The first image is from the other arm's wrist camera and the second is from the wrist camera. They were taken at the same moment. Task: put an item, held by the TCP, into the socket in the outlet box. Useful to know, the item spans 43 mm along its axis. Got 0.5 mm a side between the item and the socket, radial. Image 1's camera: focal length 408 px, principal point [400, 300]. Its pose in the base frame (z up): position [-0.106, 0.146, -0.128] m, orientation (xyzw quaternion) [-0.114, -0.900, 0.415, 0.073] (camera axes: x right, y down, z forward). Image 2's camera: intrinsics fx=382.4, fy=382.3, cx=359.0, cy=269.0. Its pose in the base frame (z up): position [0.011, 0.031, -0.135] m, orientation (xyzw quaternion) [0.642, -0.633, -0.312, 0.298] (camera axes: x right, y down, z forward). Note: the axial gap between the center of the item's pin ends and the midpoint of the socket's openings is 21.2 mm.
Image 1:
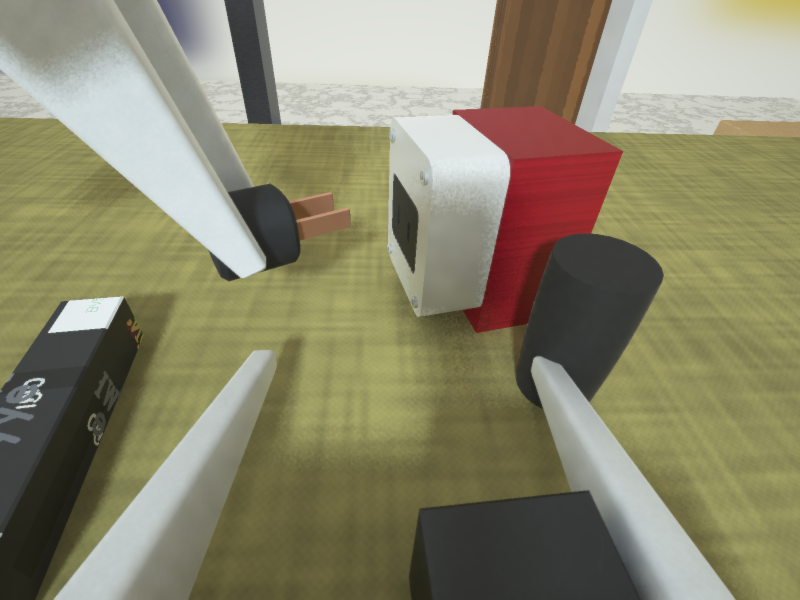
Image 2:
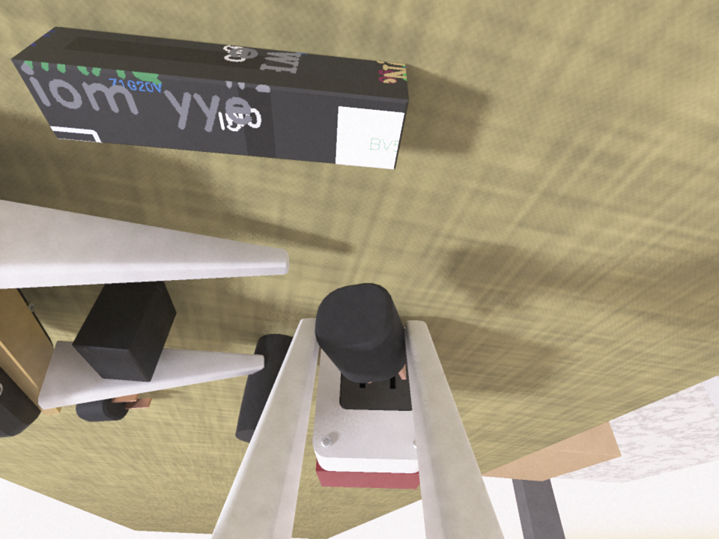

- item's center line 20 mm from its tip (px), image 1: [283, 223]
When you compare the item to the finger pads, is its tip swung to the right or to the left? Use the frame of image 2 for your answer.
right
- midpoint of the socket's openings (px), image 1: [403, 222]
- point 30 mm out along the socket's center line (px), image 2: [380, 346]
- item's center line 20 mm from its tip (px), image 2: [372, 349]
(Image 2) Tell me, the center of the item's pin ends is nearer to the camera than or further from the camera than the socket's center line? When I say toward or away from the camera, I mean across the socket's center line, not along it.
nearer
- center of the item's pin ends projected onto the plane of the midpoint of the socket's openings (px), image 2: [383, 394]
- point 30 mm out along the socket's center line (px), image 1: [317, 231]
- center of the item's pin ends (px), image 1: [341, 208]
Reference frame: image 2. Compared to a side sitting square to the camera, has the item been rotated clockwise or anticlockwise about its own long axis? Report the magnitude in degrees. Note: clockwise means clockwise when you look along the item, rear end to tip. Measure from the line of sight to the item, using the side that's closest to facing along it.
28 degrees clockwise
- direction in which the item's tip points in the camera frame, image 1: [0.84, -0.32, 0.43]
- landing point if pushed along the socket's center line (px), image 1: [402, 203]
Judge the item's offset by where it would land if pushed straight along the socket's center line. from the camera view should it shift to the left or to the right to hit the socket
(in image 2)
to the left
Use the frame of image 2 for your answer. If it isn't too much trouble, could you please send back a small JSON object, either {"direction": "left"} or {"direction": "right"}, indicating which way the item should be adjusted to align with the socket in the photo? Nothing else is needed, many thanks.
{"direction": "left"}
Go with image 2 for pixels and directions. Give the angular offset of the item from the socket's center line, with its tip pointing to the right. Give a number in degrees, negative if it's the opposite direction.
17
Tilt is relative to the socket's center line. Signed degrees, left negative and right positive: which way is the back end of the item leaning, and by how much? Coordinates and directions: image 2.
-17°
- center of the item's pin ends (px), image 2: [386, 373]
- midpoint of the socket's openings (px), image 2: [377, 380]
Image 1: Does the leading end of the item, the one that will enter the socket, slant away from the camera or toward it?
away
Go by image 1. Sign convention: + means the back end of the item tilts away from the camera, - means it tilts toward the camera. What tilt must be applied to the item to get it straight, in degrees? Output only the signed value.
+15
